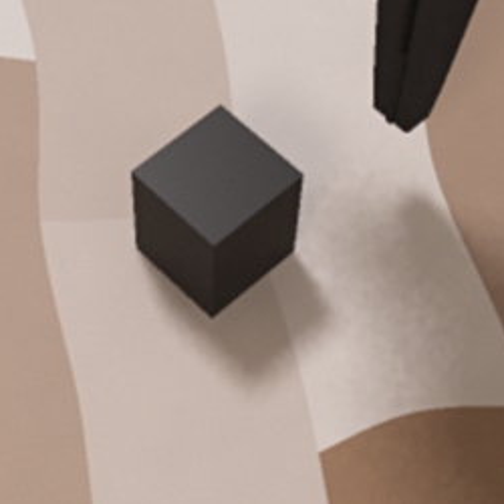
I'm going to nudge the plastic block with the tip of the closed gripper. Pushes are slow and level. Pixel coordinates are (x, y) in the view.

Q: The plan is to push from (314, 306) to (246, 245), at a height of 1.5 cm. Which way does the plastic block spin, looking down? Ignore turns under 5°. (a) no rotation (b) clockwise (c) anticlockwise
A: a
